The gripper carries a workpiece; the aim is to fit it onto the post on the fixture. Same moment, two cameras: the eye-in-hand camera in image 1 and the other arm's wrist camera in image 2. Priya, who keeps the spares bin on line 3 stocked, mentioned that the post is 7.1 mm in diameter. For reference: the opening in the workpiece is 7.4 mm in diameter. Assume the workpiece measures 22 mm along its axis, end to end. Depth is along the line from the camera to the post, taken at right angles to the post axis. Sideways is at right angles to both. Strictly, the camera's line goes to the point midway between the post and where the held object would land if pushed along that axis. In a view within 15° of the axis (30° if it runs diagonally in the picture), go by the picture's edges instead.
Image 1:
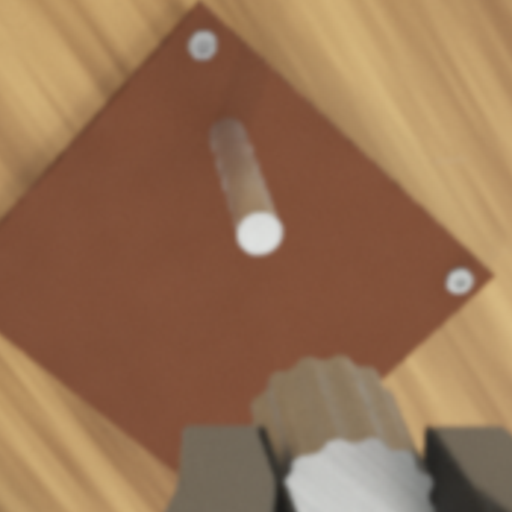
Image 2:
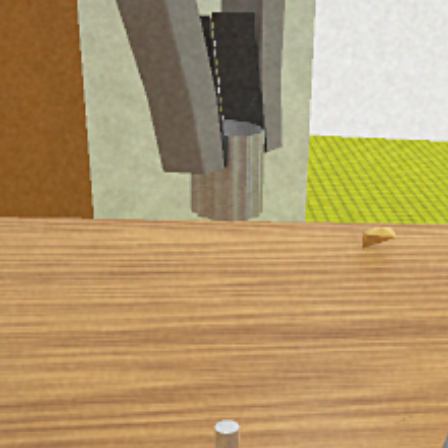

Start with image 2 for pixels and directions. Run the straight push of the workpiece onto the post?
Yes. It's lined up and straight, so guide it straight on.
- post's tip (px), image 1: (259, 233)
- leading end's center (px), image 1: (322, 421)
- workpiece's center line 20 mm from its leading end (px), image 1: (349, 502)
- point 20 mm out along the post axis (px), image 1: (274, 278)
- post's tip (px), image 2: (226, 426)
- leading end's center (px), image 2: (226, 210)
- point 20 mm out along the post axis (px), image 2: (227, 370)
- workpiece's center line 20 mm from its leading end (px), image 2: (227, 134)
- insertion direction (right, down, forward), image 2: [-0.10, 0.89, 0.45]
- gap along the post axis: 69.0 mm
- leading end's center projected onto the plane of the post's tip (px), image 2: (226, 426)
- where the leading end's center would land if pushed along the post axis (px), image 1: (259, 233)
